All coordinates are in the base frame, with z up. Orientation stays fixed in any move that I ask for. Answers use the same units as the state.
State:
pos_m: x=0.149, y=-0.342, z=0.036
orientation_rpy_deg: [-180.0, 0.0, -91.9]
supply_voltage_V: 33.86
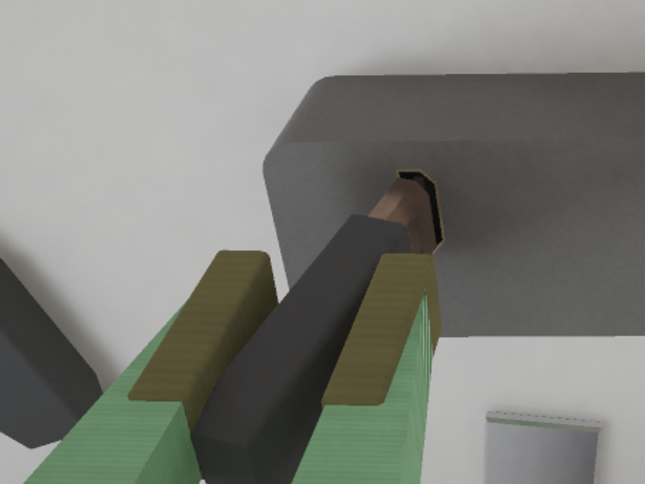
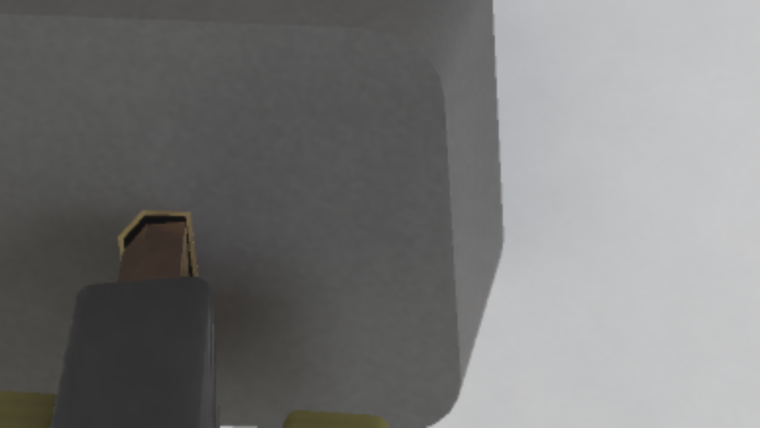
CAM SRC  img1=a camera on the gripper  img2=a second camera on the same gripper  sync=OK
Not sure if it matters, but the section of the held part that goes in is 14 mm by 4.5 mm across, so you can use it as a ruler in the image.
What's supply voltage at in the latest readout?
33.86 V
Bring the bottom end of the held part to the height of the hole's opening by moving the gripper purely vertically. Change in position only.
x=0.000, y=0.000, z=-0.001
